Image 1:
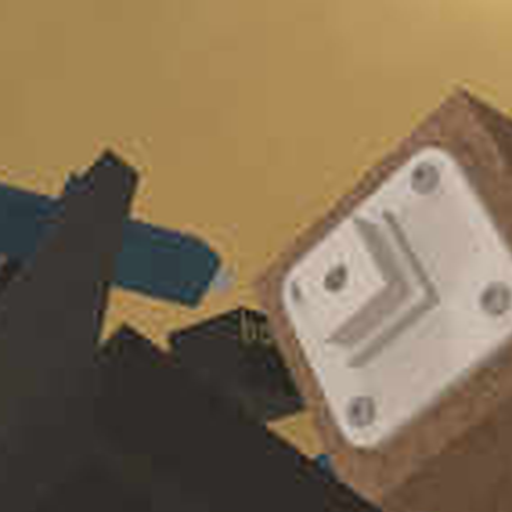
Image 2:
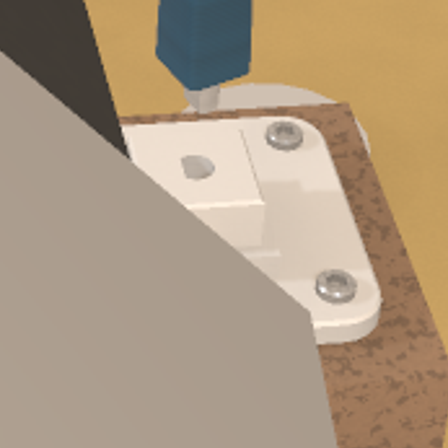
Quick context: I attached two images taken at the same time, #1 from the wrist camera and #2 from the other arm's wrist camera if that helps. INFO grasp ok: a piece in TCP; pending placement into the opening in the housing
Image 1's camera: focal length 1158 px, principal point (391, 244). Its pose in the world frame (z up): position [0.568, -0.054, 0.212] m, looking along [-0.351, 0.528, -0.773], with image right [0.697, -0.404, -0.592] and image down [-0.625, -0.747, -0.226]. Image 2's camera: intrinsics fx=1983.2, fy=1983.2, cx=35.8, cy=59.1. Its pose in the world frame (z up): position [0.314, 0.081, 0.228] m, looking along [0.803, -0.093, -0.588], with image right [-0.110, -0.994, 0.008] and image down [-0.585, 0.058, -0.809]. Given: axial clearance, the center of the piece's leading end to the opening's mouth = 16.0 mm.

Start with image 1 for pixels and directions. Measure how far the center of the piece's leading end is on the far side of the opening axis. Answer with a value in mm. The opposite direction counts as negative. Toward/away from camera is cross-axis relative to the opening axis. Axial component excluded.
6.4
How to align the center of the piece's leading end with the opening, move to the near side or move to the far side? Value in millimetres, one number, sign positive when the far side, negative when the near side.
-6.4
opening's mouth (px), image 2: (195, 167)
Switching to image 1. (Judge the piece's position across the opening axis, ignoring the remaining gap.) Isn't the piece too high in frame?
No
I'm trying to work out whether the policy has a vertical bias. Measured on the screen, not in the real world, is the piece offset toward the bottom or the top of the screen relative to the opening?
Bottom
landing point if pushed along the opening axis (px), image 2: (192, 212)
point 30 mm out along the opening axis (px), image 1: (195, 232)
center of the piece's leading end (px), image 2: (200, 102)
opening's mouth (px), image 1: (335, 277)
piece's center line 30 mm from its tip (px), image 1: (53, 233)
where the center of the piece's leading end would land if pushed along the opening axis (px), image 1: (296, 300)
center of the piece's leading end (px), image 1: (224, 280)
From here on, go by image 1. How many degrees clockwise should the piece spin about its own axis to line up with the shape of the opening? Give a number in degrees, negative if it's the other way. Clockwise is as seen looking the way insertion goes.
21
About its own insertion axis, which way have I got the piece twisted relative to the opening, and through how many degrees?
Counterclockwise, through 21 degrees.
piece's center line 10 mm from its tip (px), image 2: (204, 31)
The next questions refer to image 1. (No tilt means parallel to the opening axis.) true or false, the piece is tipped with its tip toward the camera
true
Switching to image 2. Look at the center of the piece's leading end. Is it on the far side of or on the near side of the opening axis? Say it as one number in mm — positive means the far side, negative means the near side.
-8.3
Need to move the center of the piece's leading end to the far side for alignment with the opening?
yes
